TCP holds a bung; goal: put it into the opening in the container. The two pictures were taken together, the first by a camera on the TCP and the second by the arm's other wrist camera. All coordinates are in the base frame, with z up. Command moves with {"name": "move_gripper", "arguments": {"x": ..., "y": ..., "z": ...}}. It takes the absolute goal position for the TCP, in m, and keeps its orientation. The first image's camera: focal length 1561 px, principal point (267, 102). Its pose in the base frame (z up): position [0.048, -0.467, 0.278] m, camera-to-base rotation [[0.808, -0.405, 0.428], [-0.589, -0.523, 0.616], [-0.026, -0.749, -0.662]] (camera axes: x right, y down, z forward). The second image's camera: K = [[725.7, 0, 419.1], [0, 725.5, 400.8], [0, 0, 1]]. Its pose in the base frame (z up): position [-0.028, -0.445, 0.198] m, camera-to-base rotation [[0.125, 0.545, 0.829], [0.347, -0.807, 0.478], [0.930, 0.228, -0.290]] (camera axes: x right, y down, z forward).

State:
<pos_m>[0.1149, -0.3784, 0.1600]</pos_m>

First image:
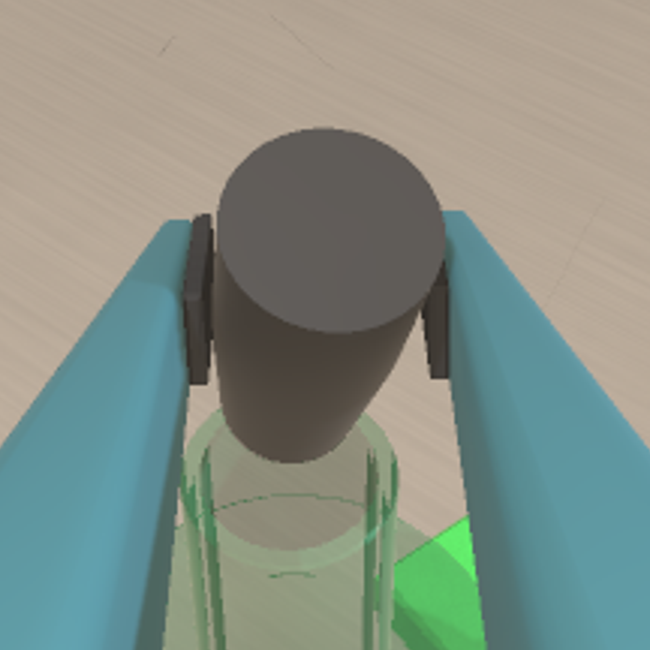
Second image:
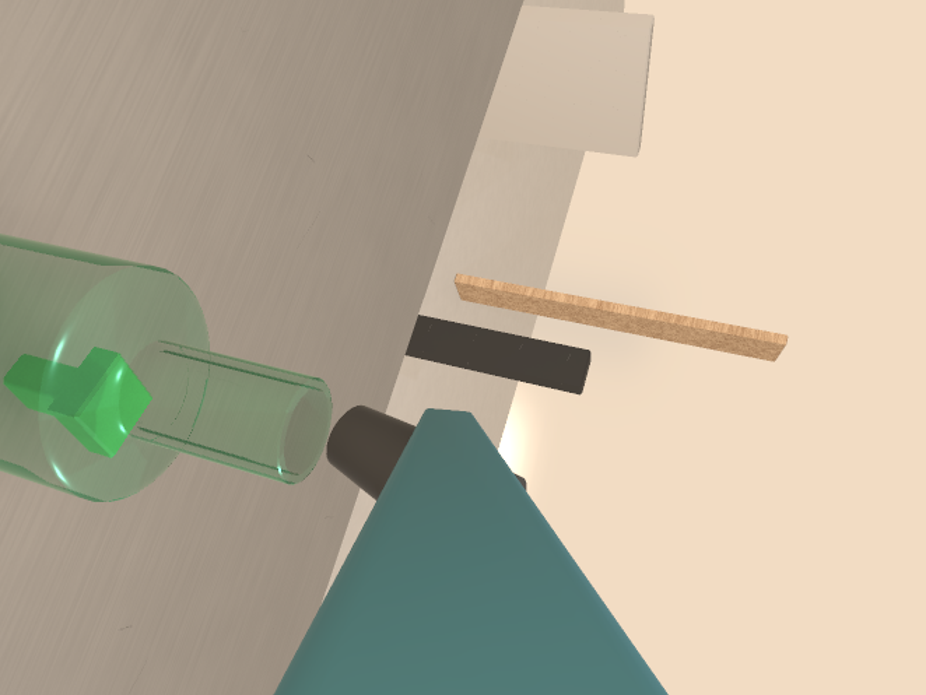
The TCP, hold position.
{"name": "move_gripper", "arguments": {"x": 0.1149, "y": -0.3784, "z": 0.1600}}

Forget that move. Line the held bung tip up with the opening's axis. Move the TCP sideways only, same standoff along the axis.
{"name": "move_gripper", "arguments": {"x": 0.1126, "y": -0.3812, "z": 0.1600}}
